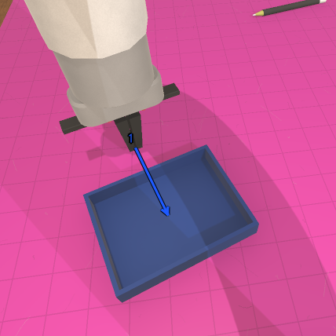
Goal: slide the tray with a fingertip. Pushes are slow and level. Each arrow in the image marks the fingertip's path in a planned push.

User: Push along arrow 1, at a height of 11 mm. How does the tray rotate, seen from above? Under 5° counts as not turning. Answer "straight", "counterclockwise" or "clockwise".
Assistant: straight

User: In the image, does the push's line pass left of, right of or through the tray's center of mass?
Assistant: Through it

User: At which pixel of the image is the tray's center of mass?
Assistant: [170, 215]

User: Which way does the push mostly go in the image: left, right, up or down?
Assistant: down

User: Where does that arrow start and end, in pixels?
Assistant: From [135, 148] to [167, 214]
